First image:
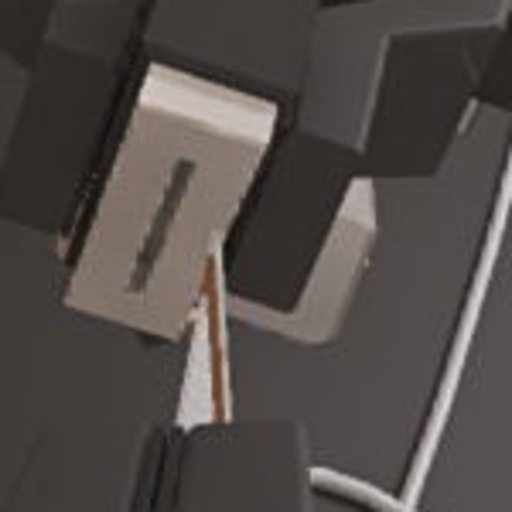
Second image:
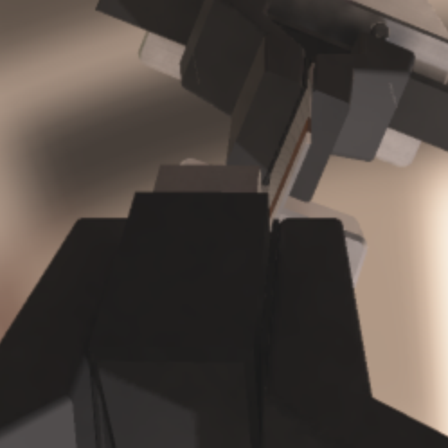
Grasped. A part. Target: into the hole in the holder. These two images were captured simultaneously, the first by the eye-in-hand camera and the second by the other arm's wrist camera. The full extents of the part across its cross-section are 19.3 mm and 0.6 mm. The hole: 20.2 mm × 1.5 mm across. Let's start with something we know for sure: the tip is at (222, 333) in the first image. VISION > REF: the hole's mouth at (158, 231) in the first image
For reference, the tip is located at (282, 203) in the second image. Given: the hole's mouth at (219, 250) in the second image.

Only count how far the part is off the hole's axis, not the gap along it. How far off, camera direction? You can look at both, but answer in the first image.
4 mm too close to the camera.
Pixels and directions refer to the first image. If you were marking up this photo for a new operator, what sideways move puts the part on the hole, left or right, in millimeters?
Left, 8 mm
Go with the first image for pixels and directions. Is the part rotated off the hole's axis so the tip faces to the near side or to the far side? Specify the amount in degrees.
Far side, 22 degrees
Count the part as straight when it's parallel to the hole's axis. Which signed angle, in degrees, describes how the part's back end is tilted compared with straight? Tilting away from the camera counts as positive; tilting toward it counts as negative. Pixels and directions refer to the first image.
-22°
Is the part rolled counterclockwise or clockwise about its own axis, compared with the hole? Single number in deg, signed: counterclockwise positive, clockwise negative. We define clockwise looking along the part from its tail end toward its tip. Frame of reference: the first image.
22
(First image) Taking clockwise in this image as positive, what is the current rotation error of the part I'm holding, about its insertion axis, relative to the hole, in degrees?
-22°
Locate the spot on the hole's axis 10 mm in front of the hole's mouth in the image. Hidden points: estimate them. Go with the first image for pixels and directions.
(131, 323)
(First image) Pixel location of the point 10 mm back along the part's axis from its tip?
(210, 408)
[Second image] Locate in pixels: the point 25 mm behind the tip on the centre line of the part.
(290, 135)
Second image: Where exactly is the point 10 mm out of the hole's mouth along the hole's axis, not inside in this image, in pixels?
(228, 188)
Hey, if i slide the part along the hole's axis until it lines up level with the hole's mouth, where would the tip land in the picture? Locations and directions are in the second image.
(277, 273)
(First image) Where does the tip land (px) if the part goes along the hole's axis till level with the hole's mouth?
(247, 228)
